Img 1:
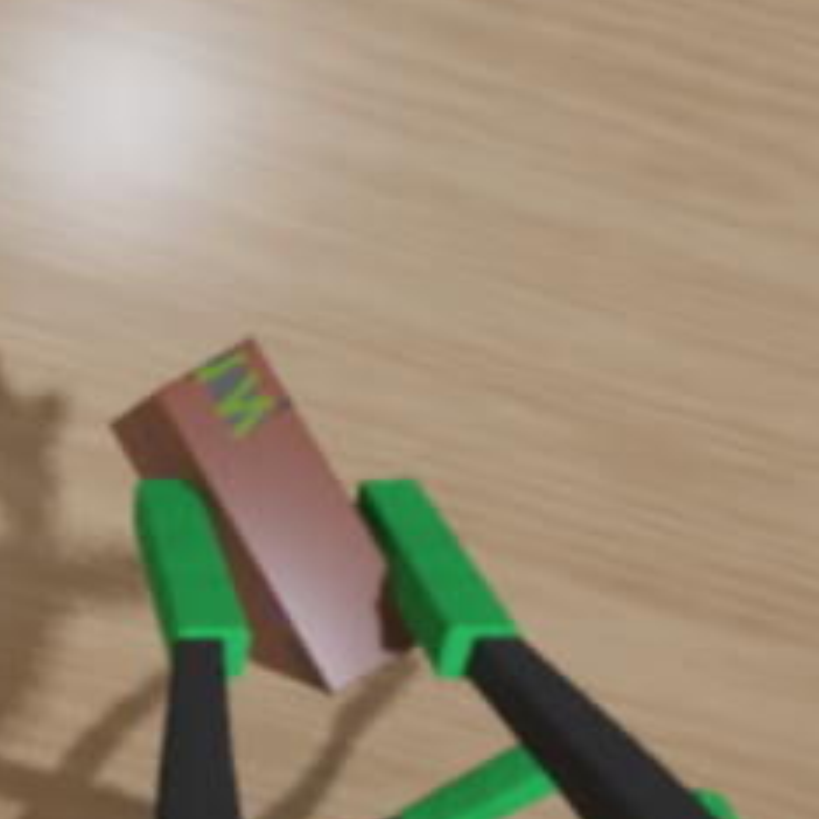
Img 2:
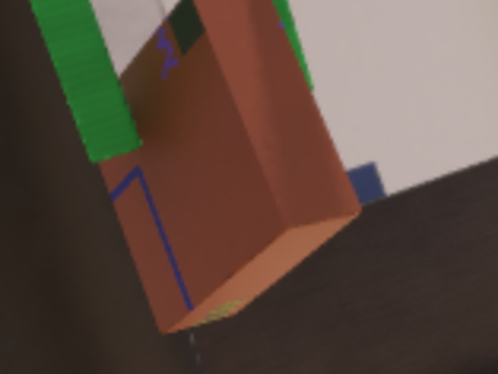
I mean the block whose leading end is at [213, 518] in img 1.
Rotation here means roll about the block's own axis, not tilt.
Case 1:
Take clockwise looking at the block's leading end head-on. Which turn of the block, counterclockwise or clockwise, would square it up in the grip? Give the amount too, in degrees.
Counterclockwise, 29 deg
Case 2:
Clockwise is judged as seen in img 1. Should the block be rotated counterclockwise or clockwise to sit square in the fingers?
Clockwise
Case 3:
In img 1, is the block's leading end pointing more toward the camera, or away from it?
Away
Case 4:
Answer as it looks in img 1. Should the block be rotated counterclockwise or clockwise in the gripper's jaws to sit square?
Clockwise
